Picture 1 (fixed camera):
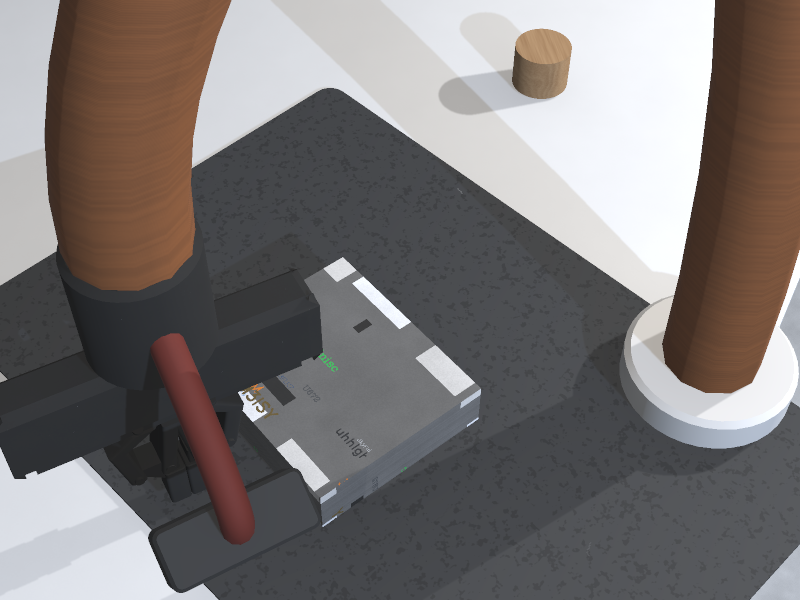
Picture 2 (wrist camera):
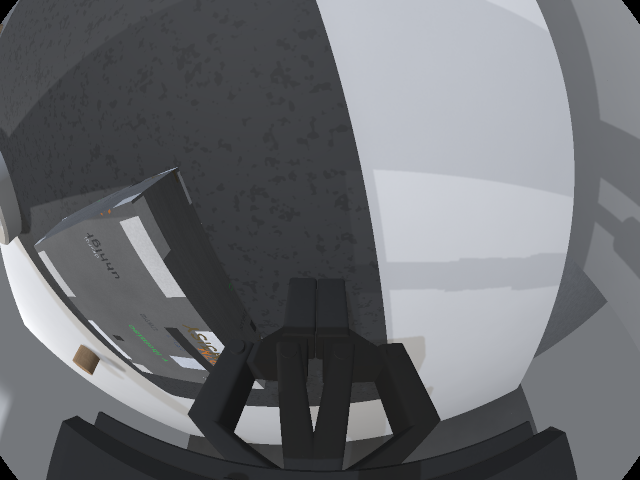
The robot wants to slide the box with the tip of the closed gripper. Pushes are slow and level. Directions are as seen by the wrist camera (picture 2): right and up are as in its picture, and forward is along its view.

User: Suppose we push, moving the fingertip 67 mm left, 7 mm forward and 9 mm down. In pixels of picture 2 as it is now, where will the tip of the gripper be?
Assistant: (178, 300)

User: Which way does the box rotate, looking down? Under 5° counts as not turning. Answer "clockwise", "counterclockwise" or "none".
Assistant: none
